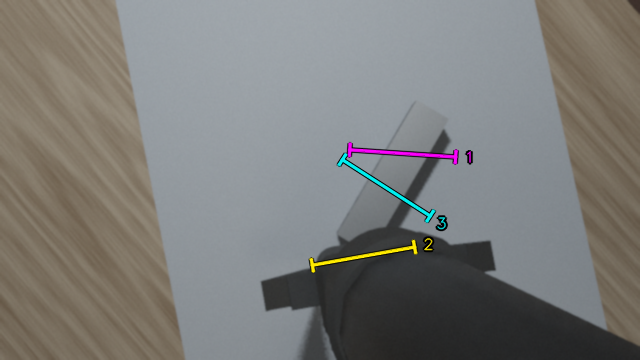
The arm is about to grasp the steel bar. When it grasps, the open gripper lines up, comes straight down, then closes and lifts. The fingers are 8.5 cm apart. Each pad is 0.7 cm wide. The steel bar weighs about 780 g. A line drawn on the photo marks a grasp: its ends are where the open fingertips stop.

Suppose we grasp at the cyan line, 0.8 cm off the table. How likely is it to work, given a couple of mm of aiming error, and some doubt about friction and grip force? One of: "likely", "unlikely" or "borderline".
likely
